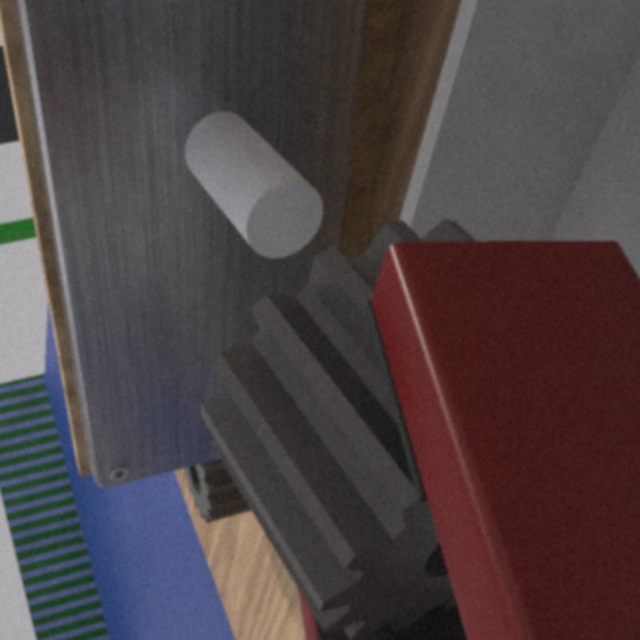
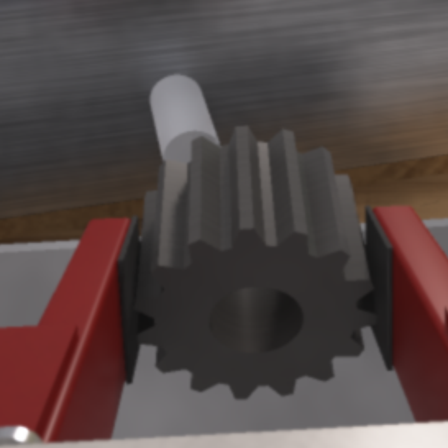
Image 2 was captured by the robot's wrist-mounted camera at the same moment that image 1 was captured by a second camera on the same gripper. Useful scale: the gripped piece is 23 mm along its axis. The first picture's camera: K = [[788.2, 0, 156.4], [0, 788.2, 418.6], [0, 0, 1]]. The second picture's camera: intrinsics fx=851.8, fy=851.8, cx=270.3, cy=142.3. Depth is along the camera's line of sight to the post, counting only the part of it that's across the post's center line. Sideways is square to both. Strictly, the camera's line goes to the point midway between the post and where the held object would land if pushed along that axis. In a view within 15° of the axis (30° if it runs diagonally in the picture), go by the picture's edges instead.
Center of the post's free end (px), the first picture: [284, 221]
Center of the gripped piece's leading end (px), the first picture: [347, 356]
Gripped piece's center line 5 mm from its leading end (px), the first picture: [374, 389]
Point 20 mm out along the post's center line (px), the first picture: [350, 293]
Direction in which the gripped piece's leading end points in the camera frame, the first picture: [-0.40, -0.71, 0.57]
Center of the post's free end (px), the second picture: [192, 157]
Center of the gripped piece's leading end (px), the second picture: [250, 212]
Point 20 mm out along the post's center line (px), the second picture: [208, 210]
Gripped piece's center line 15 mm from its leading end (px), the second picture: [253, 279]
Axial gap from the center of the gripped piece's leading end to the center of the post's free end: 36.6 mm
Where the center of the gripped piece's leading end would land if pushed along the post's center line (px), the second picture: [213, 111]
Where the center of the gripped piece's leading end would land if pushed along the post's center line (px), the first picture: [222, 202]
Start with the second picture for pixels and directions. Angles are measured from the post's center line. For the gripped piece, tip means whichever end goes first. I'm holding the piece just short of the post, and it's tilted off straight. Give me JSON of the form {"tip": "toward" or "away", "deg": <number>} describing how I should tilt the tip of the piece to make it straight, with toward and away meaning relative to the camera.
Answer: {"tip": "away", "deg": 4.3}
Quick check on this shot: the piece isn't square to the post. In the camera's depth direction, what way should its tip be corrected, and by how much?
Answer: Away from the camera, 4.3°
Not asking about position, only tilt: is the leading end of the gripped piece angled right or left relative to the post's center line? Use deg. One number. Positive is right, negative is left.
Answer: +10.4
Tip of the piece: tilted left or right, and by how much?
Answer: Right by 10.4°
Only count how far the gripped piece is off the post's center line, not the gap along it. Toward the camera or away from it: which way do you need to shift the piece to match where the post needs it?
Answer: Away
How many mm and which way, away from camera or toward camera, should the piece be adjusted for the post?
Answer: 8.3 mm away from the camera.
